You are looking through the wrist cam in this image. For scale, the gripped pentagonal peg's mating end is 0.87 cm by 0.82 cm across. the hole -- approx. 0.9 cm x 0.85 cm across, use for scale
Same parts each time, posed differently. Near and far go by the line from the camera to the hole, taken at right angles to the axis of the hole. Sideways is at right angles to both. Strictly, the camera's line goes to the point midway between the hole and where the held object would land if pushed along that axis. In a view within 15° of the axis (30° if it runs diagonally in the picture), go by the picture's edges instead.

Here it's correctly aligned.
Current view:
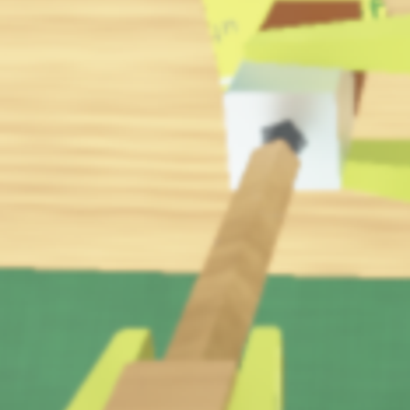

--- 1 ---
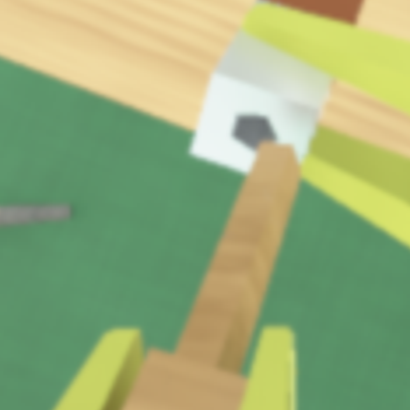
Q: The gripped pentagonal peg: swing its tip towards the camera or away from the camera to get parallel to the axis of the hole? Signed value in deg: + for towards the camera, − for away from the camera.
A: 11.7
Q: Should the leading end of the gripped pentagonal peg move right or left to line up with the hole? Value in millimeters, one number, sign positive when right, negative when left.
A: -6

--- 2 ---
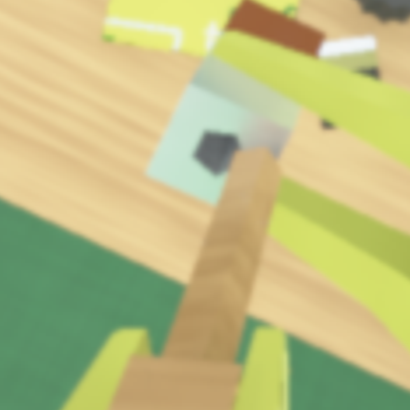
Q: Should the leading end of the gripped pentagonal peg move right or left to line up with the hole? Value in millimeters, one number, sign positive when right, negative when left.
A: -7

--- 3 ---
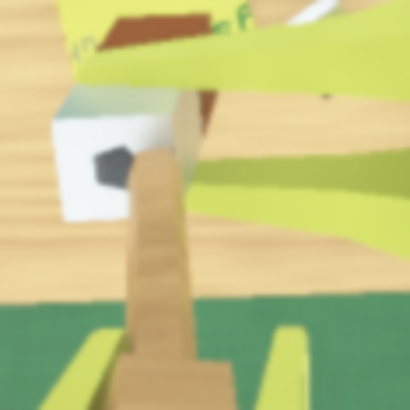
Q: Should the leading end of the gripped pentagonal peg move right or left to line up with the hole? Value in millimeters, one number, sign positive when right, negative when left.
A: -6

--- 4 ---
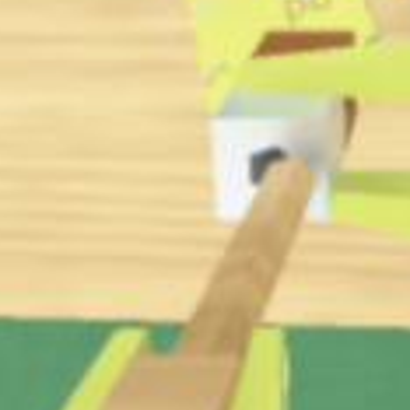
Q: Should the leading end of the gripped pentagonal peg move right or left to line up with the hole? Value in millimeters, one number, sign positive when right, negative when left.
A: -4

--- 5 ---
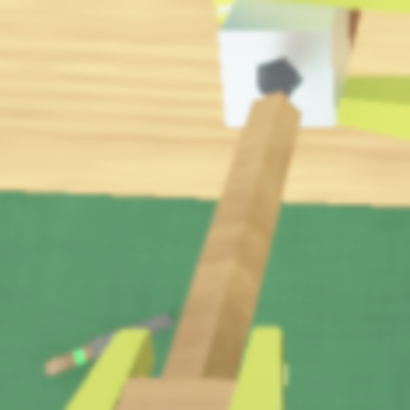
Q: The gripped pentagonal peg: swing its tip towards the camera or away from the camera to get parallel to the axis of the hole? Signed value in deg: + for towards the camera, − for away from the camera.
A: -6.8
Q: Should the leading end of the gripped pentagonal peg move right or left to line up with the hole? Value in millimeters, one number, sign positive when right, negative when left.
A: -2

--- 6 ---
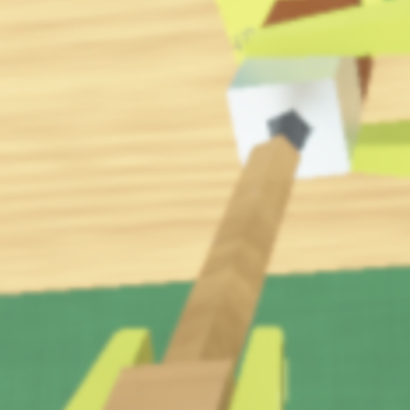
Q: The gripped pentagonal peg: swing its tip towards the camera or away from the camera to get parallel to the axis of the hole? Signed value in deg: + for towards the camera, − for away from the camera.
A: -0.7
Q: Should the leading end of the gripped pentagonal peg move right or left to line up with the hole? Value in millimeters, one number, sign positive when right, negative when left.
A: 1

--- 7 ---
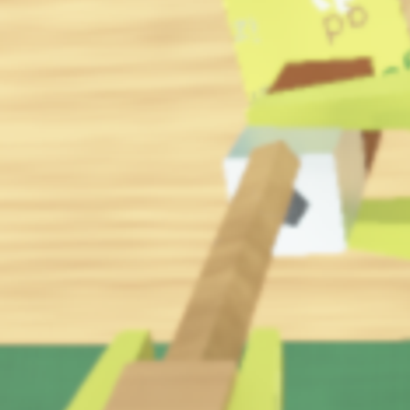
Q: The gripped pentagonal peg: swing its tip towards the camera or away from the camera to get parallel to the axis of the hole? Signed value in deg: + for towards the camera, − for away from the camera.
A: -1.2
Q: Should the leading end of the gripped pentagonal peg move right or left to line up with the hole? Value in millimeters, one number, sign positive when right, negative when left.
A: 5
